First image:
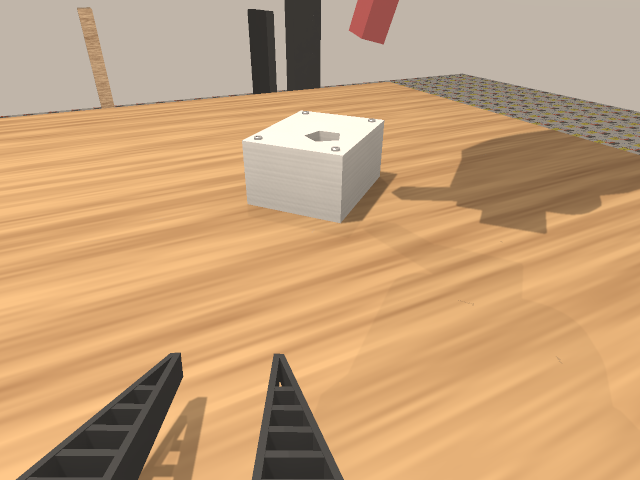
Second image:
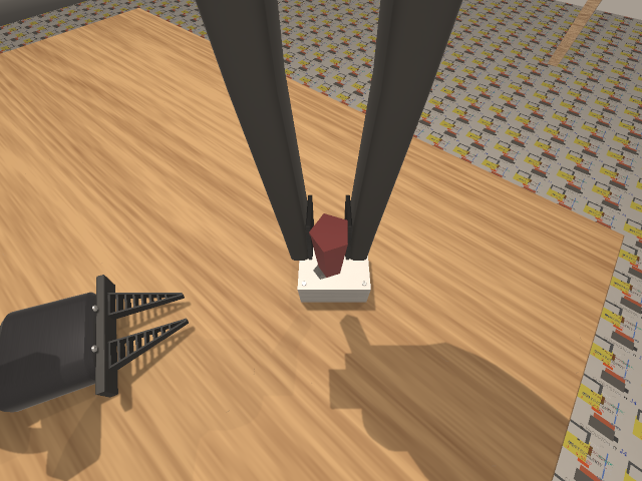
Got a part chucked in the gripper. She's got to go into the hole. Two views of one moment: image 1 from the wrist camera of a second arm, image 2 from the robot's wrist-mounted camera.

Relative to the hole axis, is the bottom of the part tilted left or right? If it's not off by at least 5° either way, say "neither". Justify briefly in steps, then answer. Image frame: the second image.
Bottom at (330, 266)
50 mm back along its center line: (330, 252)
If it were straight, that would be at (330, 228)
The difference has a component of 1.0 px left
At about 1.78 px/mm, that's 1.0 / 1.78 = 0.6 mm
Its top leans asin(0.6 / 50) = 1° that way, so its bottom points right
Answer: neither

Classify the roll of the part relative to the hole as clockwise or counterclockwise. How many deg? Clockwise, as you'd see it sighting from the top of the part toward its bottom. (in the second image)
0°

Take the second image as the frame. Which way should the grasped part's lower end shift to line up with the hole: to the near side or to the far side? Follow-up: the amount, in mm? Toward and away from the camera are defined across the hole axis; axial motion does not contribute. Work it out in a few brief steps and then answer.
The second image: bottom at (330, 266), hole at (323, 270)
The first image: bottom at (367, 36), hole at (323, 136)
Let g be the gap along the axis, d the offset away from the second image's camera, and s the offset to the right in the second image
s ≈ 5.7 mm
In the second image it looks 2.5 mm out along the axis: 0.43 g + 0.9 d - 0.02 s = 2.5
In the first image it looks 41.7 mm out along the axis: 0.96 g + 0.1 d + 0.27 s = 41.7
Solving: g = 43.7 mm, d = -18.0 mm
Answer: 18.0 mm to the far side

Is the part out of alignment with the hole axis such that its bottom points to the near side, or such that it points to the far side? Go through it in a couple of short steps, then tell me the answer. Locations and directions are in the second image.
Bottom at (330, 266)
50 mm back along its center line: (330, 252)
If it were straight, that would be at (330, 228)
The difference has a component of 22.0 px to the near side
At about 1.51 px/mm, that's 22.0 / 1.51 = 14.6 mm
Its top leans asin(14.6 / 50) = 17° that way, so its bottom points to the far side
Answer: far side
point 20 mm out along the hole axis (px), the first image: (324, 93)
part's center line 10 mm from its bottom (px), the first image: (376, 11)
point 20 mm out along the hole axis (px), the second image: (323, 260)
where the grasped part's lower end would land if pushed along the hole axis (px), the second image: (330, 288)
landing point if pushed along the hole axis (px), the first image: (362, 137)

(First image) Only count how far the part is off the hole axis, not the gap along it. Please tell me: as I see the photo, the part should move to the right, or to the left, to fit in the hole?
To the left

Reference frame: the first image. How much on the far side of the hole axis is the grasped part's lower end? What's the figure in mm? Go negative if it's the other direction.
-0.4
